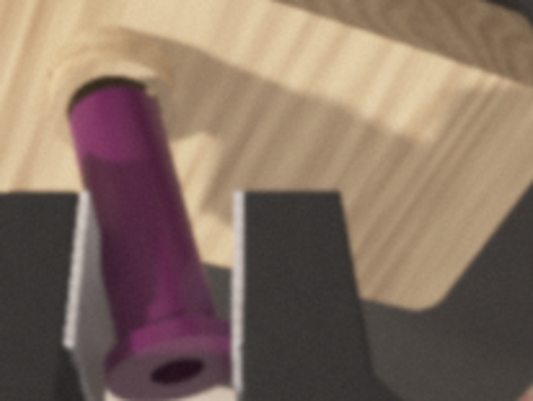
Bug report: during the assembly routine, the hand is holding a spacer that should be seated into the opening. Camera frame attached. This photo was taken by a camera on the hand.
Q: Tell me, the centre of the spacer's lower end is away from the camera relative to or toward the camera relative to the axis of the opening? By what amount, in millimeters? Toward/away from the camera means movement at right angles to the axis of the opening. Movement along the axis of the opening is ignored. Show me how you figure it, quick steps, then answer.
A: Leading end at [114, 118], opening at [114, 114]
Gap along the axis ≈ 2.6 mm
Pushed straight in, it lands at [113, 104]
Its miss has a component of 9.7 px toward the camera
Scale that way ≈ 7.43 px/mm
Offset = 9.7 / 7.43 = 1.3 mm
So: toward, 1.3 mm
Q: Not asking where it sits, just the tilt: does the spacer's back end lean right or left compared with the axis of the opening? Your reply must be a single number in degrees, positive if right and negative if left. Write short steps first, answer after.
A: Leading end at [114, 118]
30 mm back along its center line: [175, 361]
If it were straight, that would be at [123, 322]
The difference has a component of 52.1 px right
At about 10.97 px/mm, that's 52.1 / 10.97 = 4.7 mm
Its back end leans asin(4.7 / 30) = 9° that way, so its leading end points left
So: 9
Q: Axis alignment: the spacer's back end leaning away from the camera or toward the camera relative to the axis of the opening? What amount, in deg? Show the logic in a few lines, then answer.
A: If it were straight, the spacer would be seen about 36° from end-on
It's seen about 51° from end-on
Its back end leans 51 - 36 = 15° away from the camera, so its leading end points toward the camera
So: away, 15 deg
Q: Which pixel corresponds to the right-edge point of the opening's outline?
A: [161, 113]
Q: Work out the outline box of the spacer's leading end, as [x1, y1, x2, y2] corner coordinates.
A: [68, 87, 160, 148]
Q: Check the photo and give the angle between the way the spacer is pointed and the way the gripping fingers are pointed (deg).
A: 15 deg
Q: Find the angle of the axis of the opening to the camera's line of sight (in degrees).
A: 36 deg
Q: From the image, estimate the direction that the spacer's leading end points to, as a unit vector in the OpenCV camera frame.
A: [-0.26, -0.84, 0.48]
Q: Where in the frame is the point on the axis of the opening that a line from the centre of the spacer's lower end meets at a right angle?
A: [114, 128]
